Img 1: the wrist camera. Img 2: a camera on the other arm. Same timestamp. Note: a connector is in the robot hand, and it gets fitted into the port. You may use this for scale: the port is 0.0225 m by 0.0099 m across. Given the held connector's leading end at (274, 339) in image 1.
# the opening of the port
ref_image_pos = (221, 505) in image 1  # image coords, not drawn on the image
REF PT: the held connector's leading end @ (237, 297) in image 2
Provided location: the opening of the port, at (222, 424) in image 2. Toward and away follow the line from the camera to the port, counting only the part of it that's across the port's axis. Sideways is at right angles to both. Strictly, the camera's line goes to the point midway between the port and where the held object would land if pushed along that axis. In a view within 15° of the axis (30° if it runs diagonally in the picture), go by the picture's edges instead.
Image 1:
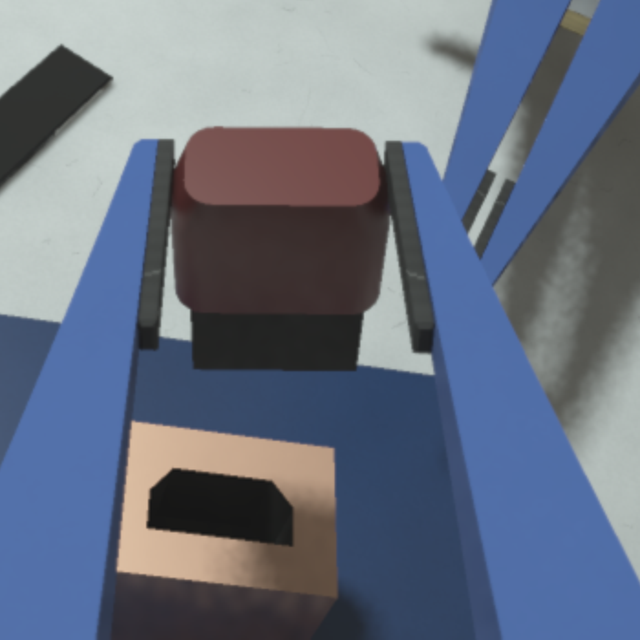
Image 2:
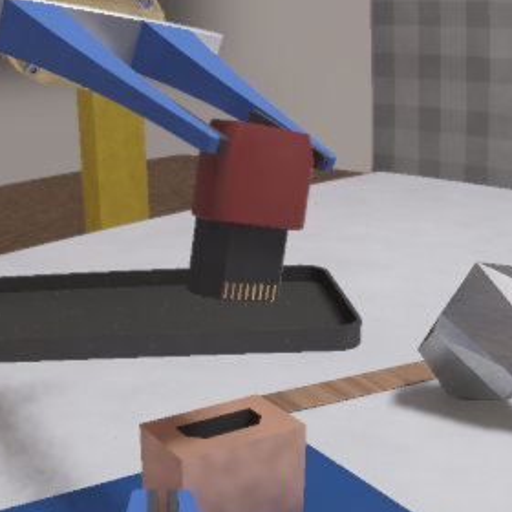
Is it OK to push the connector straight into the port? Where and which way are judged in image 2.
Not yet. Tilt the connector's back end 9° left and 8° towards the camera, pivoting on its tip. Shift the connector 3.9 mm left and 6.4 mm away from the camera. Then push it straight in.
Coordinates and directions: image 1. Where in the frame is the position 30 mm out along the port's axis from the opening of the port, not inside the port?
(265, 408)
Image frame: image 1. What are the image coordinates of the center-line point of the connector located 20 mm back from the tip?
(277, 258)
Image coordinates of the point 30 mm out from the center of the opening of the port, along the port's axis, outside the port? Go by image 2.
(220, 311)
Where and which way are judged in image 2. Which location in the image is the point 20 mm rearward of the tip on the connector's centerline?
(249, 211)
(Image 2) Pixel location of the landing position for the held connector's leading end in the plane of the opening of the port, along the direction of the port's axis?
(238, 435)
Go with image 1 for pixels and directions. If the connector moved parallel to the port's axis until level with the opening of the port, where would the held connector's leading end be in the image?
(223, 458)
